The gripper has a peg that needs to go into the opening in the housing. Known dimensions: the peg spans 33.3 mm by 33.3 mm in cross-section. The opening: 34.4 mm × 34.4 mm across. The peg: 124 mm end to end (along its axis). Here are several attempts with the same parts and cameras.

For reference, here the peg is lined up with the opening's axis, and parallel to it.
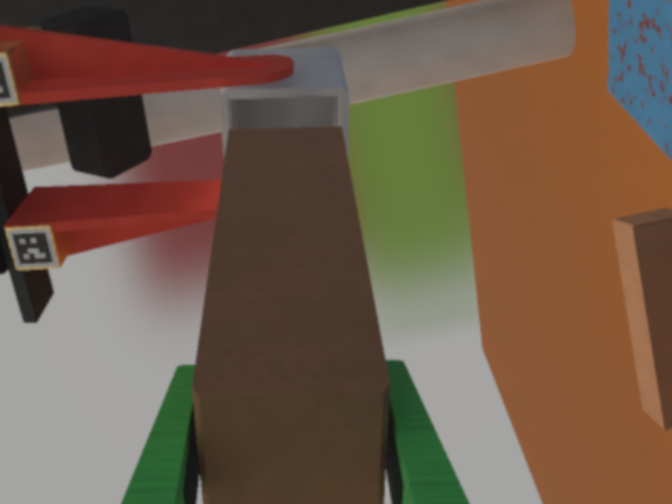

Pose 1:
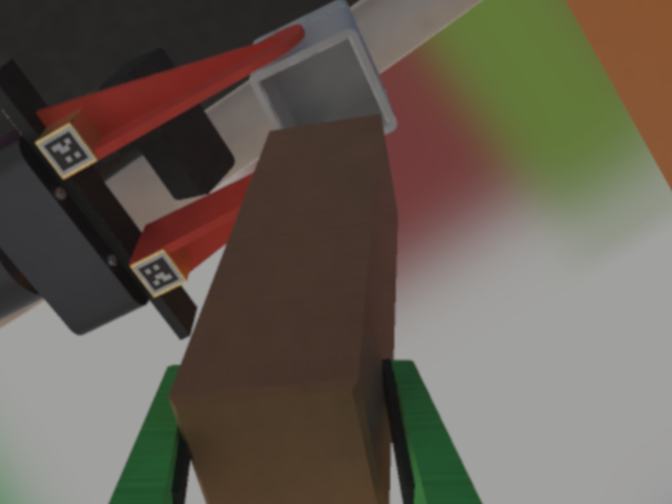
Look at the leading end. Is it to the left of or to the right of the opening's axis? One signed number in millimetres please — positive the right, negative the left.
0
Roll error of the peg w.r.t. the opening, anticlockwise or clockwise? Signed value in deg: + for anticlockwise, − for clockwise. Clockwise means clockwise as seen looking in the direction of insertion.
-14
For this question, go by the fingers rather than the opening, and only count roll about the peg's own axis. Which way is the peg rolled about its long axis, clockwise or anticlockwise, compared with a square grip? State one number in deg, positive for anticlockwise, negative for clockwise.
11
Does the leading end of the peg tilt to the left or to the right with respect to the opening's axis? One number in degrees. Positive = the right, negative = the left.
8
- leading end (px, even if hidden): (335, 171)
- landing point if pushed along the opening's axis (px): (326, 110)
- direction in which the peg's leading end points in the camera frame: [0.12, -0.50, 0.86]

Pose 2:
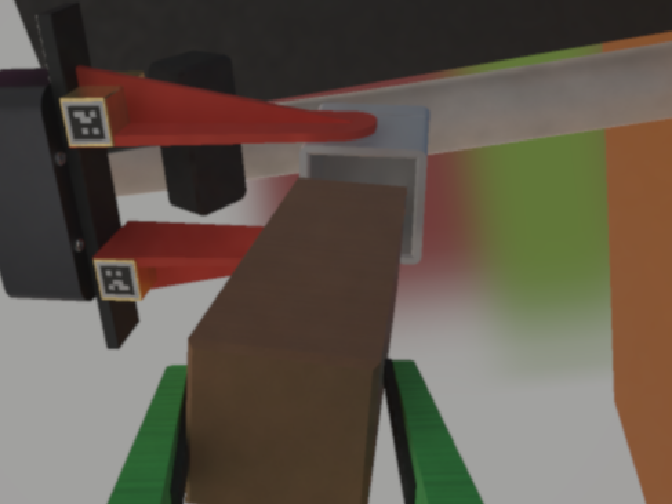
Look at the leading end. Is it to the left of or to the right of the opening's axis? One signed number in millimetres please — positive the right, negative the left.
-2
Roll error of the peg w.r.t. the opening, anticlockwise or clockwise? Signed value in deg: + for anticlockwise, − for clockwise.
-2
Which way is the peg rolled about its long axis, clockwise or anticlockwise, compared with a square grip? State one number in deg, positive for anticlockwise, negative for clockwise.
-4
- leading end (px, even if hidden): (348, 233)
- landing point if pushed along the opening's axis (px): (354, 207)
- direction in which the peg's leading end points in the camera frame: [0.17, -0.31, 0.94]

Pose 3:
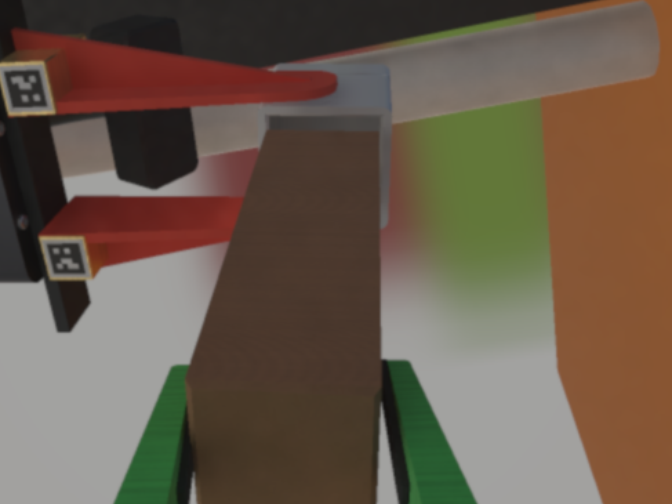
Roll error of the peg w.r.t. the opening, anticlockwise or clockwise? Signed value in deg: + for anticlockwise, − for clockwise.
0
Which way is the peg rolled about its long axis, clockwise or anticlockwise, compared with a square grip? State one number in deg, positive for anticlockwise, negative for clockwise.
0
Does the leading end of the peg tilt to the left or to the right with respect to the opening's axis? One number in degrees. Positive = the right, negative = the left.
0
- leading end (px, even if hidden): (322, 180)
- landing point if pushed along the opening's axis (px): (324, 168)
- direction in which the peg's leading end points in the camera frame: [0.09, -0.47, 0.88]

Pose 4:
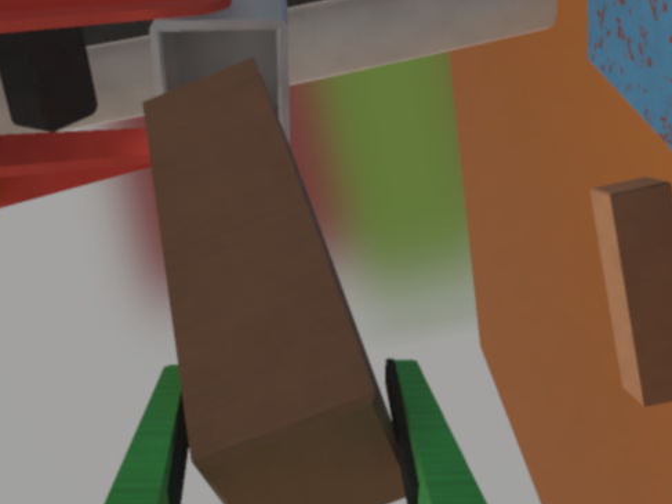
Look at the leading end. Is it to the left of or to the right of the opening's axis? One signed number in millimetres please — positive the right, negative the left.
1
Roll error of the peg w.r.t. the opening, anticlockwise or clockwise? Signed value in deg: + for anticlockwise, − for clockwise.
19
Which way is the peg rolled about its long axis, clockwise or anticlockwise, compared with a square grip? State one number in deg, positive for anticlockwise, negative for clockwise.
18
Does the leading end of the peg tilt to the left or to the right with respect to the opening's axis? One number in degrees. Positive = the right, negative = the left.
-13
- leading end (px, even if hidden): (219, 124)
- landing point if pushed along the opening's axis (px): (223, 102)
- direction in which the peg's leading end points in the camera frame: [-0.20, -0.63, 0.75]

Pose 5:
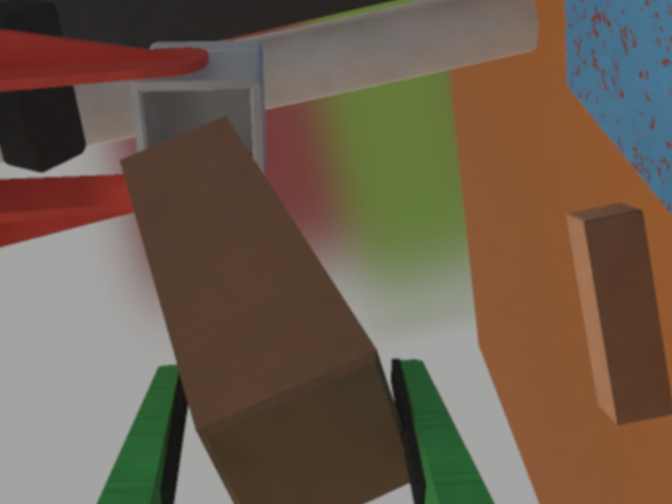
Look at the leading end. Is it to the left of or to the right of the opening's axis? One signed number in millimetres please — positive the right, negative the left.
1
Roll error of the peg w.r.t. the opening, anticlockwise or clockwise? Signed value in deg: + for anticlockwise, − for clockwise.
17
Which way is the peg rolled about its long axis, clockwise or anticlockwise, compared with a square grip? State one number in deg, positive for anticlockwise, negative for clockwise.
17
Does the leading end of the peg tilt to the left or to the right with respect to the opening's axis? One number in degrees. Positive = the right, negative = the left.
-15
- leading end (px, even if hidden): (192, 184)
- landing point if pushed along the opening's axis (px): (199, 150)
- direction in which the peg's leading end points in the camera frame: [-0.28, -0.46, 0.85]
